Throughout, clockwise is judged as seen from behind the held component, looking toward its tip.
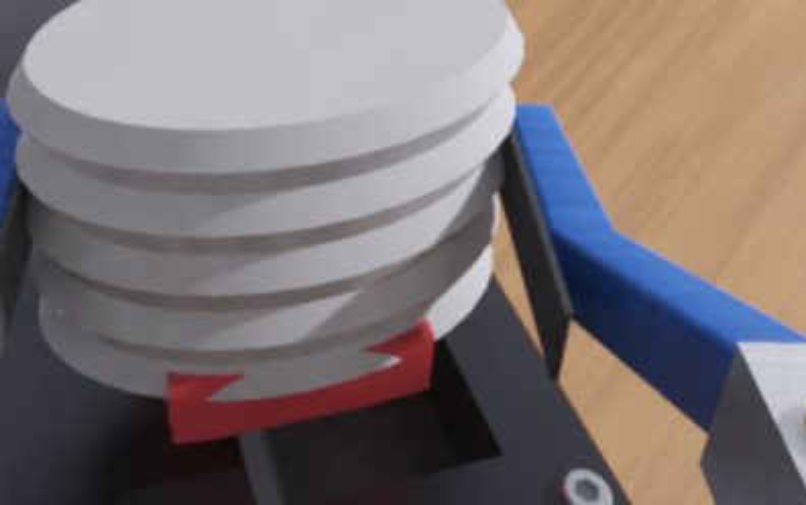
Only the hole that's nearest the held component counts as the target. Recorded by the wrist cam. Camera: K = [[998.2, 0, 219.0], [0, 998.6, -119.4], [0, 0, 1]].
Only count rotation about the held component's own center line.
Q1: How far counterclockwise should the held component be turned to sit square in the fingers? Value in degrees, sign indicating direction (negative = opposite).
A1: -15
